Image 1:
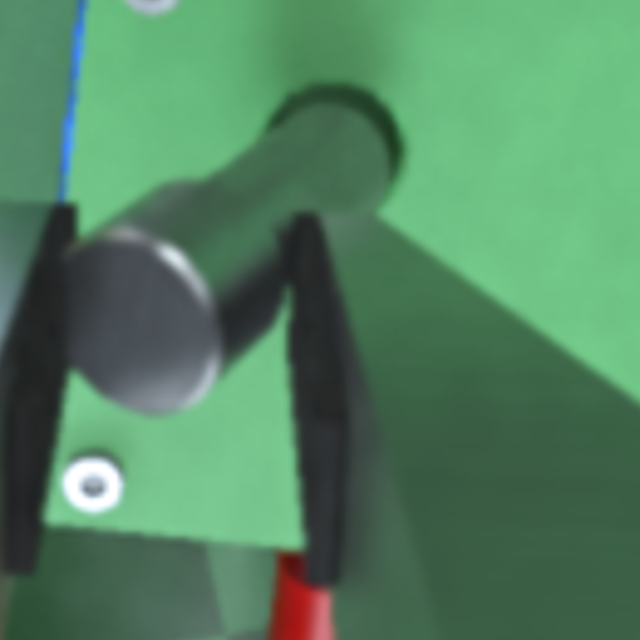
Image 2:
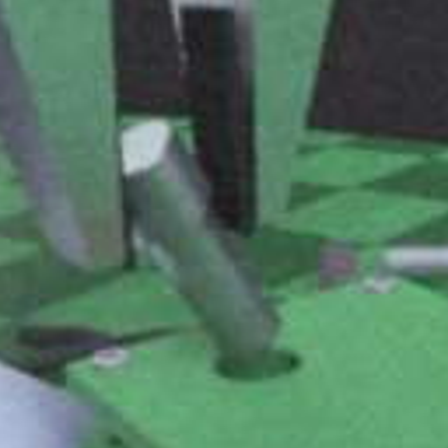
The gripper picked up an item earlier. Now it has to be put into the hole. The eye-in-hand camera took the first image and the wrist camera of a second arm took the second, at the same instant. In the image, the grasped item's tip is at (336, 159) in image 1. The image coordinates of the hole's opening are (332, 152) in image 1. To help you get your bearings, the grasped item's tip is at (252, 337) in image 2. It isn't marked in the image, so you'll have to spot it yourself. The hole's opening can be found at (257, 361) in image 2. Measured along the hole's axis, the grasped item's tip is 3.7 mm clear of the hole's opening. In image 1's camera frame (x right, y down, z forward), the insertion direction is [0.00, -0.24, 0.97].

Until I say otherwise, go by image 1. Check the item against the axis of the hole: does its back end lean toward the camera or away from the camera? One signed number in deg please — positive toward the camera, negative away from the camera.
6
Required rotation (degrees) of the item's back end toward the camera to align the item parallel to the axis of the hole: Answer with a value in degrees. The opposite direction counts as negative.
-6
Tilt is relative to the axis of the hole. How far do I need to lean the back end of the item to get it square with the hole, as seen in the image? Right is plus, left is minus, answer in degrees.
27°
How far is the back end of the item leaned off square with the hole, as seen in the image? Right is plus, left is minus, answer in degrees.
-27°
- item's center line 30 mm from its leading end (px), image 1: (167, 294)
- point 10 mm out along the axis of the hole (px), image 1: (340, 195)
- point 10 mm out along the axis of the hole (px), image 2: (250, 298)
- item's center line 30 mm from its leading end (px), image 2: (148, 182)
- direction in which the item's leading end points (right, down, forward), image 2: [0.43, 0.68, 0.59]
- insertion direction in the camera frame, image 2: [0.08, 0.92, 0.38]
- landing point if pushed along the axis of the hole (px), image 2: (254, 360)
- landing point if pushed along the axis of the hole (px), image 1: (333, 144)
